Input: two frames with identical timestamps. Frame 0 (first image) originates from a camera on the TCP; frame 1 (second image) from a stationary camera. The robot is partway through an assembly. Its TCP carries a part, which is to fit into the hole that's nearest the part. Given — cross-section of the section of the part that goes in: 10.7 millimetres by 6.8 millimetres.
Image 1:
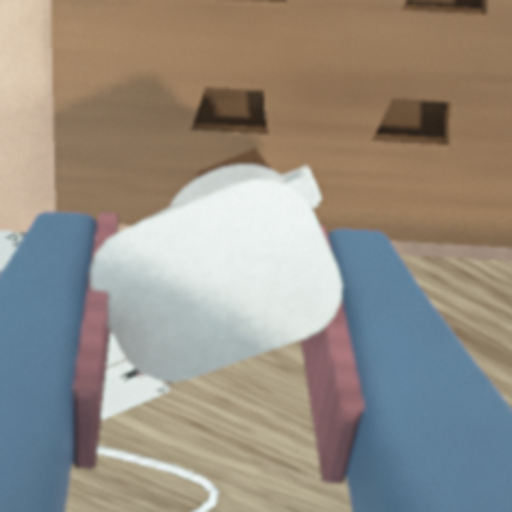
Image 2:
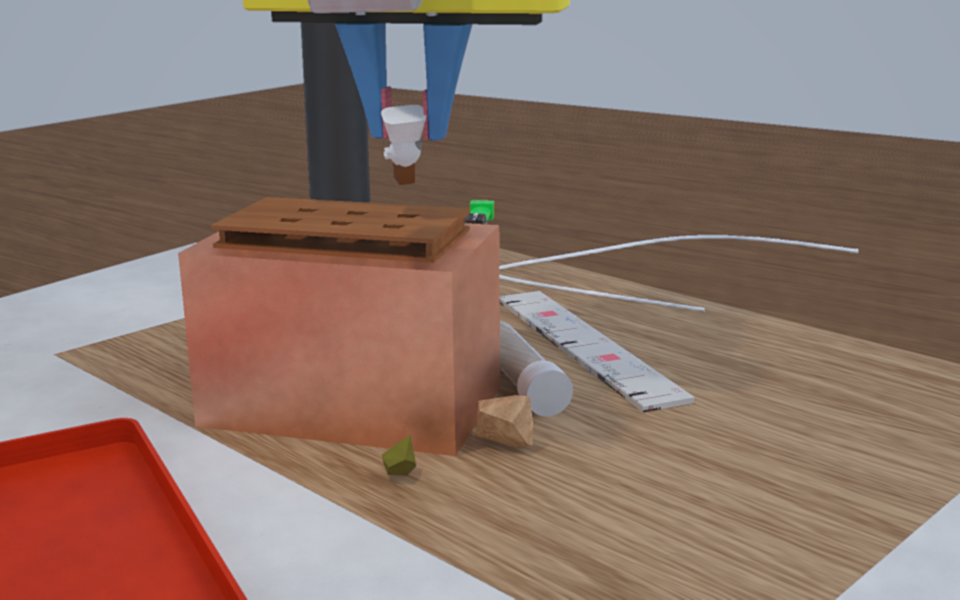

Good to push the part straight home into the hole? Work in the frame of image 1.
Not yet. Tilt the part's rear end 4.1° right and 22.8° away from the camera, pivoting on its tip. Turn it 29.6° clockwise, as seen from its rear end. Then push it straight in.
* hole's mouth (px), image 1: x=232, y=111
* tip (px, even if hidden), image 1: x=238, y=182
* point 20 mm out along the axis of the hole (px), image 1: x=237, y=193
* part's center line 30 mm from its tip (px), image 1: x=220, y=255
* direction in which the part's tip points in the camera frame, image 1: [0.14, -0.21, 0.97]
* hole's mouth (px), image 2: x=407, y=215
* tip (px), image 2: x=405, y=180
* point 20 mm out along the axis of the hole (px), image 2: x=405, y=176
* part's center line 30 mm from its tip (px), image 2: x=404, y=128
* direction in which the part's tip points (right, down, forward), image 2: [-0.02, 0.75, 0.66]
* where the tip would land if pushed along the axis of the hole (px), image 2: x=406, y=215
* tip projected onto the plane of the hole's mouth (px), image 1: x=232, y=111

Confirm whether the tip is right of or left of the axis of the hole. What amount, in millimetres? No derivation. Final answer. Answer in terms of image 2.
left, 0.1 mm
